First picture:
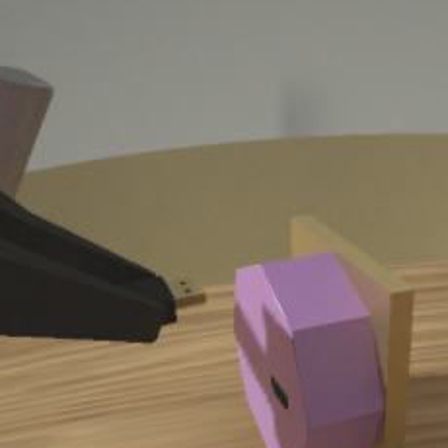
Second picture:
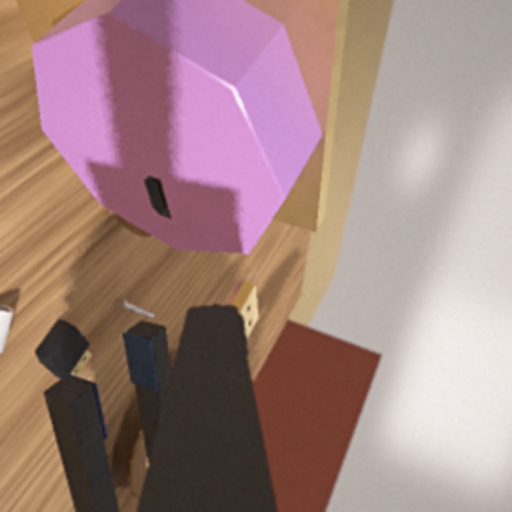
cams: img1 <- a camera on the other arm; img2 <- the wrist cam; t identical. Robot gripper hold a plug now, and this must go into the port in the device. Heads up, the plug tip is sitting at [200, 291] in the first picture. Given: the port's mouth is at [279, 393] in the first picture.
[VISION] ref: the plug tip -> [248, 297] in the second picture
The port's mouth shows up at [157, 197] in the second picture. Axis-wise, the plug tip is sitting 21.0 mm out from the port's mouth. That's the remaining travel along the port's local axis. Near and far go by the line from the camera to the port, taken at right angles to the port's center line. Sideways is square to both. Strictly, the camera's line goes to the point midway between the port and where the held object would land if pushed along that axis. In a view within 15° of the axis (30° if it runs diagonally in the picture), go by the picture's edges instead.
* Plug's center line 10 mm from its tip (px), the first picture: [165, 298]
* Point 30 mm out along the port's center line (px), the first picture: [186, 417]
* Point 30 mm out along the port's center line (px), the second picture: [95, 277]

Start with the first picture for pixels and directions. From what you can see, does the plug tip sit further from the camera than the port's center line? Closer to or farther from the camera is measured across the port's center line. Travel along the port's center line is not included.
No

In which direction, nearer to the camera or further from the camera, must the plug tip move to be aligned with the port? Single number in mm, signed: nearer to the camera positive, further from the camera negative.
-17.0
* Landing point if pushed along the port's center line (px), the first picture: [272, 277]
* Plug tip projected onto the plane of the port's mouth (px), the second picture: [284, 233]

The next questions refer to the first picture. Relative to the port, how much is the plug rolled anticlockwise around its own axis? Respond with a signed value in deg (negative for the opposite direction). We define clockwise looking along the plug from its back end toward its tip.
0.2

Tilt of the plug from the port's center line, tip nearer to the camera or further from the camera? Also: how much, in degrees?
0.3° further

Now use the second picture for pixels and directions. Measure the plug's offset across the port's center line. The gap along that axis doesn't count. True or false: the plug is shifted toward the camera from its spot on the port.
True

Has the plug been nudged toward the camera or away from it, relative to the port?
Toward it
